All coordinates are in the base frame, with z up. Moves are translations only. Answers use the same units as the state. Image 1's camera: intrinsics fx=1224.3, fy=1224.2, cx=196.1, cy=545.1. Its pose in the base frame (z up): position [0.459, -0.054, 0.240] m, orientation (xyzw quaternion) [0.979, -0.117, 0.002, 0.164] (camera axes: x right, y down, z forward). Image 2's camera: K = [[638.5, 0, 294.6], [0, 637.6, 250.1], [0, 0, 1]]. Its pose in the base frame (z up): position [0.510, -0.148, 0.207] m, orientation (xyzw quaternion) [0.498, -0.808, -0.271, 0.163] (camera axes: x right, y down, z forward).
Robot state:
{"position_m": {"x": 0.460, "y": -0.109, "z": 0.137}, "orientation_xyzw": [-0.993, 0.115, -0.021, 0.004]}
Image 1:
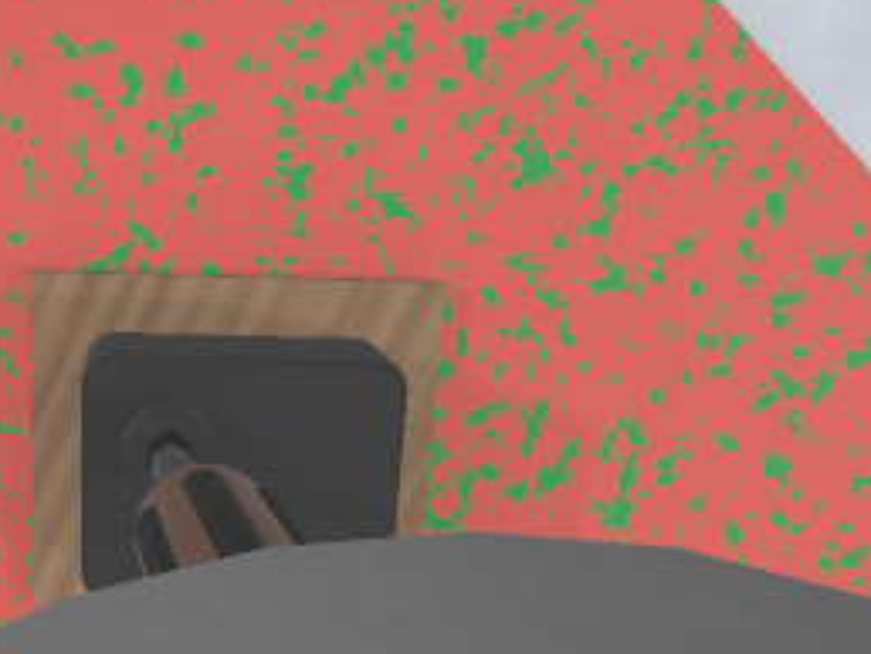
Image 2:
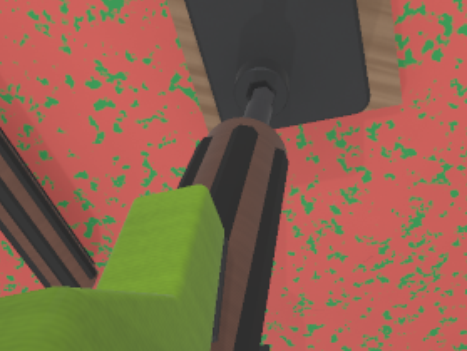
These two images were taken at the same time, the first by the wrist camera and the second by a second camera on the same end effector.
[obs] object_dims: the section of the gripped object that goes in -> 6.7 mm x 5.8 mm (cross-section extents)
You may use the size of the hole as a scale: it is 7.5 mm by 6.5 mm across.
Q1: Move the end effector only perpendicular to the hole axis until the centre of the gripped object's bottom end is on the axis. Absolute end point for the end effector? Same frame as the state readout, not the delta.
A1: {"x": 0.460, "y": -0.108, "z": 0.137}
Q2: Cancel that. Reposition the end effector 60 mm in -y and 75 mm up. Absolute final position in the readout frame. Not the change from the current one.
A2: {"x": 0.460, "y": -0.169, "z": 0.212}
